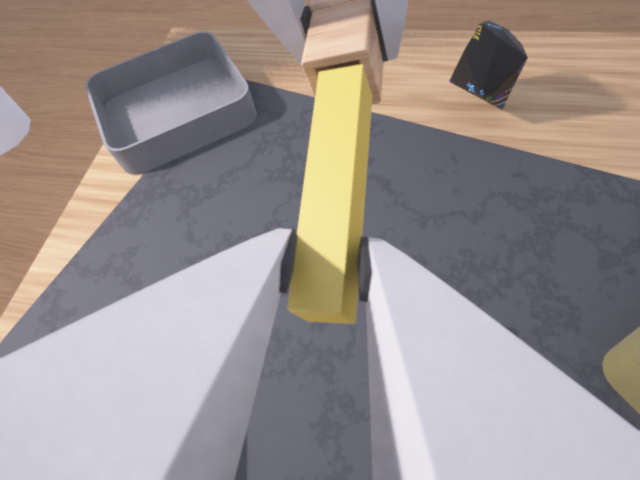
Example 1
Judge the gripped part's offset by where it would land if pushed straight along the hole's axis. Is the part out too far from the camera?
No

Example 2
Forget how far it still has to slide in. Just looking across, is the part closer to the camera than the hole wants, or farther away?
closer

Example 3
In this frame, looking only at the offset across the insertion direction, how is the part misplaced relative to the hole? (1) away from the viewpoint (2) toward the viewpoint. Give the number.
2

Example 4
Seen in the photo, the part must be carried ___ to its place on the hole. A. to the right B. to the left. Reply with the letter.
B

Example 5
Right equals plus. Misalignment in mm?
2 mm

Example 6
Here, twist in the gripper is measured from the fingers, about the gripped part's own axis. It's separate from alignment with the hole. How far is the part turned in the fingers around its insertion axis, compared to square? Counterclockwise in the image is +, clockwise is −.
20.1°

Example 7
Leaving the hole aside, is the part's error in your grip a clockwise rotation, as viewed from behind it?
No

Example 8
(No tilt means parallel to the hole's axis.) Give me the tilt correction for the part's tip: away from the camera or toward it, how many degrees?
Away from the camera, 7.4°

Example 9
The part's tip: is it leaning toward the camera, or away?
toward

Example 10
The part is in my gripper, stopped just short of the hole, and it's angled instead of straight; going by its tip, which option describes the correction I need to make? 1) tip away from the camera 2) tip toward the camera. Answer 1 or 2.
1
